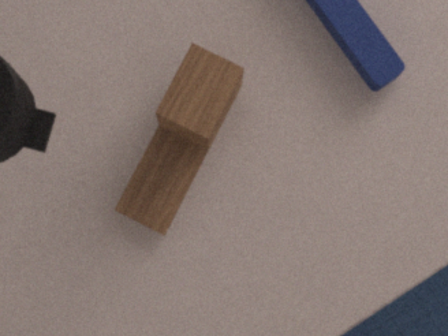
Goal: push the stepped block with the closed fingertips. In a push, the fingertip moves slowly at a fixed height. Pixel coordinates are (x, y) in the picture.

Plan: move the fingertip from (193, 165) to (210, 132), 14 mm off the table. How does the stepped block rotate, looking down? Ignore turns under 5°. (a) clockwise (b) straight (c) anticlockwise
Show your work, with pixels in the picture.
In the picture, it goes mostly up.
The center of mass is at (192, 114).
The push's line passes right of the center of mass.
Pushing up, right of the center of mass, turns it counterclockwise.
Answer: c
